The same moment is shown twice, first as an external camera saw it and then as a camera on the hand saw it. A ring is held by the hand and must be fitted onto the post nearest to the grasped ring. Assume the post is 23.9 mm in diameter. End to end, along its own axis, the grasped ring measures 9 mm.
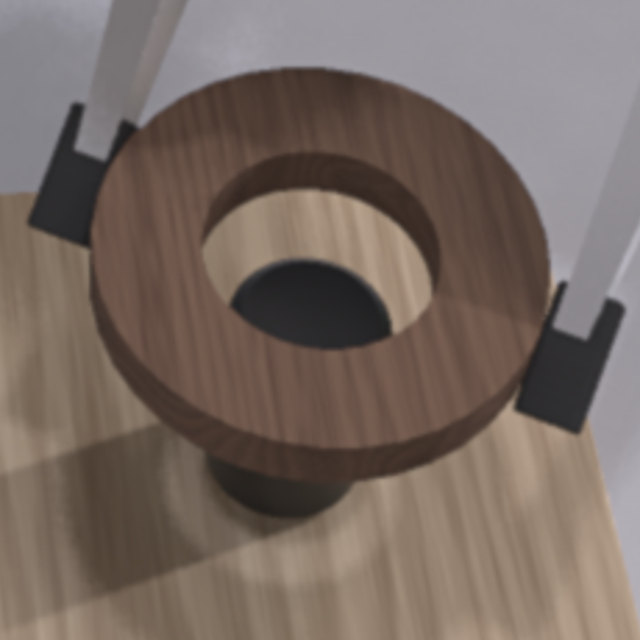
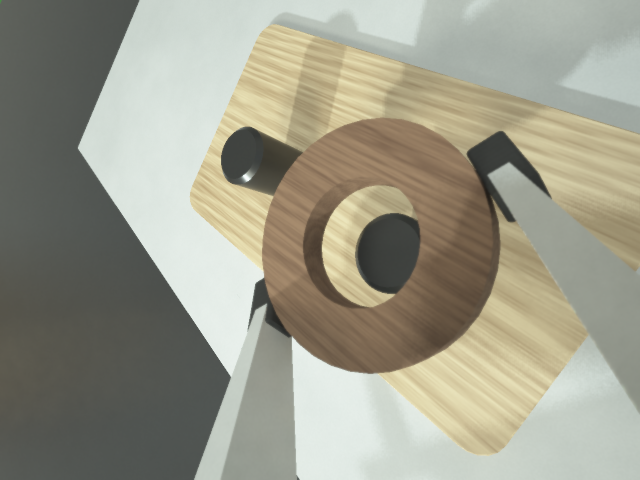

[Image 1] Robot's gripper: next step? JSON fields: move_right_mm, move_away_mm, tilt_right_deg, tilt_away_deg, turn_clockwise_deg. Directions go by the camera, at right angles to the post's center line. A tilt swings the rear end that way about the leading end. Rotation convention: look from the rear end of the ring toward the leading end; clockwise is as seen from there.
{"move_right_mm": 0.6, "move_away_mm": 0.9, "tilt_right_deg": 0, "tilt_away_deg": 0, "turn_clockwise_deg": 0}
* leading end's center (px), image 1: (313, 286)
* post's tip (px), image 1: (311, 319)
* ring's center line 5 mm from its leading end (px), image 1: (317, 266)
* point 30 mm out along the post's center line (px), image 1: (338, 197)
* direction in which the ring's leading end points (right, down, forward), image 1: [-0.04, 0.63, 0.78]
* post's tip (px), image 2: (387, 252)
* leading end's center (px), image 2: (372, 245)
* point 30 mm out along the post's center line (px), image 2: (331, 241)
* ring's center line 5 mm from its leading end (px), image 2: (364, 243)
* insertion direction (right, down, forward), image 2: [0.57, 0.11, 0.82]
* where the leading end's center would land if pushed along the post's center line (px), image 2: (387, 248)
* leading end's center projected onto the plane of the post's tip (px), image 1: (305, 323)
